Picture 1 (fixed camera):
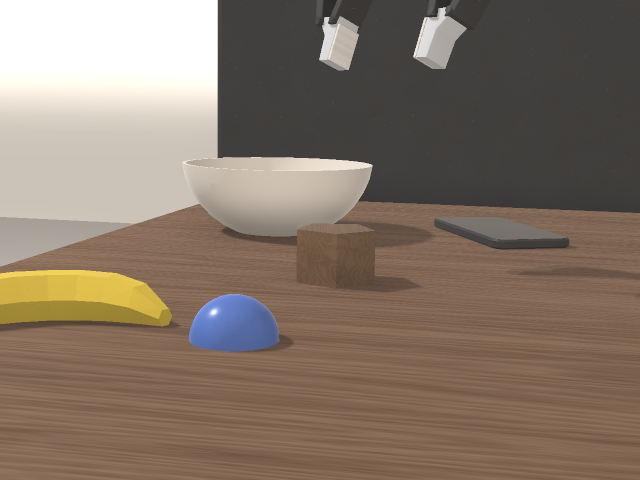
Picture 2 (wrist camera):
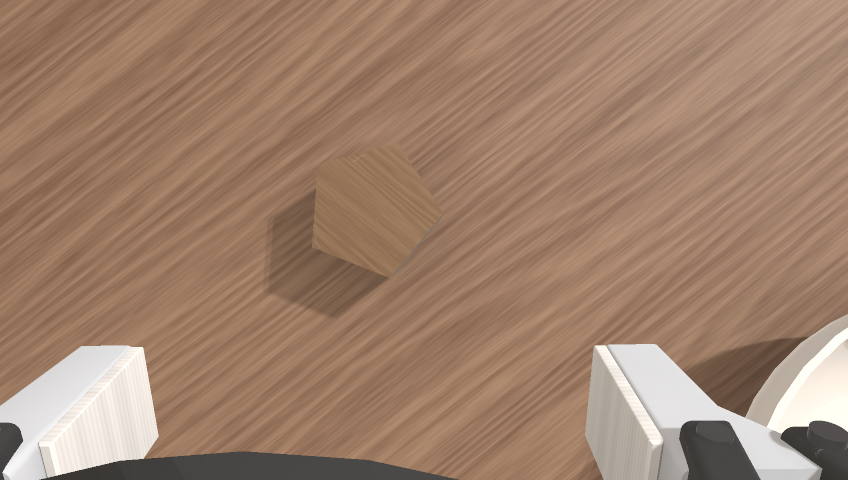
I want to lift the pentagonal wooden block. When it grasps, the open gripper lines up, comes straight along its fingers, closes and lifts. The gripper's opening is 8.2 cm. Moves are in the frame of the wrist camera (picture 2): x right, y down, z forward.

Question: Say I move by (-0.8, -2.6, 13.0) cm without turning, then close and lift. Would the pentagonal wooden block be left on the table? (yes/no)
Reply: no
